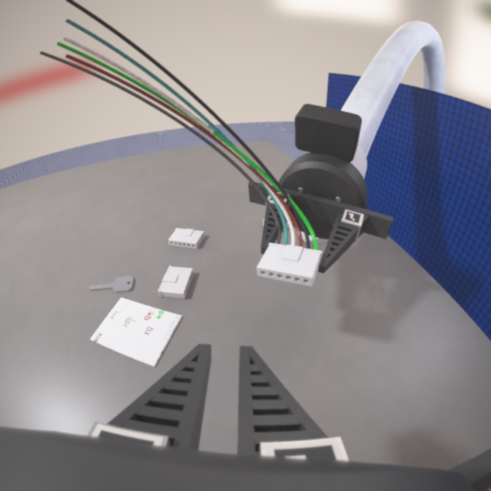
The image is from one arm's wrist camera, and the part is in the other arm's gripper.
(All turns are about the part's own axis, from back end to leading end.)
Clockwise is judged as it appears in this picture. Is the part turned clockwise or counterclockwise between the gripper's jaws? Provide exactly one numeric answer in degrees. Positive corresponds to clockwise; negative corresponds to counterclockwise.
-7

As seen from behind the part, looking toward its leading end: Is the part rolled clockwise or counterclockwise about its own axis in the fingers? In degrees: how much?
Clockwise, 7°

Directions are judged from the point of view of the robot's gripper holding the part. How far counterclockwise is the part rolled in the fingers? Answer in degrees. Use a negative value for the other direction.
-7

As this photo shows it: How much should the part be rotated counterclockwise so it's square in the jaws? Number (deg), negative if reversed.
-7
